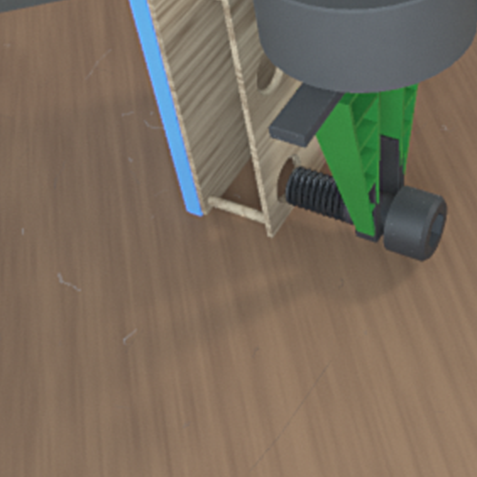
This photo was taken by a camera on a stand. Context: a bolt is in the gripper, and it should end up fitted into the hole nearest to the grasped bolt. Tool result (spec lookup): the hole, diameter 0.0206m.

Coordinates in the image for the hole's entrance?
[288, 178]
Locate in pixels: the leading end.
[294, 184]
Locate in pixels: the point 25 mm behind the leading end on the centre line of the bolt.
[340, 199]
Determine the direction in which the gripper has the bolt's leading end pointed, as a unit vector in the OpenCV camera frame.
[-0.89, -0.26, 0.39]
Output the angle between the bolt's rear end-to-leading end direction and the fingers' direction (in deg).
90°
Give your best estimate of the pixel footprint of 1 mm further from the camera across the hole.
0.8
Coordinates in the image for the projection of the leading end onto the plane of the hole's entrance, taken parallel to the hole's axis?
[287, 182]
